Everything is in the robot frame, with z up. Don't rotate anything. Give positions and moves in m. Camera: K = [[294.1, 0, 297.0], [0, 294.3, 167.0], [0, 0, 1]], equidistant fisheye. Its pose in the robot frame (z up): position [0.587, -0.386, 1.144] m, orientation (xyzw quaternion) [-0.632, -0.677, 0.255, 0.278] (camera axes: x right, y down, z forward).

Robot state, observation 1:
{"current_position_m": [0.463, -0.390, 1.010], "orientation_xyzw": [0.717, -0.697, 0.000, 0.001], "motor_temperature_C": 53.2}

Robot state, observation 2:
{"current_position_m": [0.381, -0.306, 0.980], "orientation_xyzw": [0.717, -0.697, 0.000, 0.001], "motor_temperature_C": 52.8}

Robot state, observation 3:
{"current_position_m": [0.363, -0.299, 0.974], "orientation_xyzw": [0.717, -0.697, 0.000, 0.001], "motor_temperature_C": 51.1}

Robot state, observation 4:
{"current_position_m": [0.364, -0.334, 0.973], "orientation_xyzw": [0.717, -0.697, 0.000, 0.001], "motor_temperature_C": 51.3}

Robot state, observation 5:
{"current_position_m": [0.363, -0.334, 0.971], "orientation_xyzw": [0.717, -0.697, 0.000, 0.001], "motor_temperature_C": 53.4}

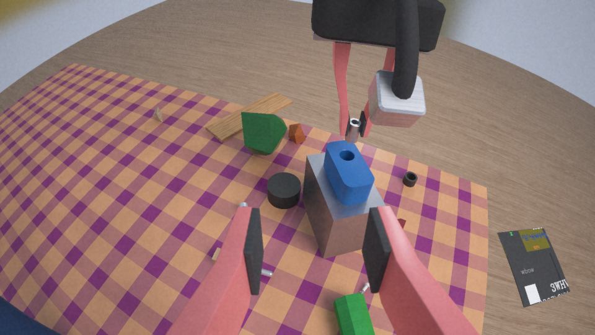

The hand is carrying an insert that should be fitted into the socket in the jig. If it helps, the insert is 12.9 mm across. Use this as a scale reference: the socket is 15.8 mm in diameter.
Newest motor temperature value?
53.4 C
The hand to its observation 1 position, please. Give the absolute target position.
[0.463, -0.390, 1.010]
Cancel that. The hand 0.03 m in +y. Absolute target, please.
[0.363, -0.304, 0.971]
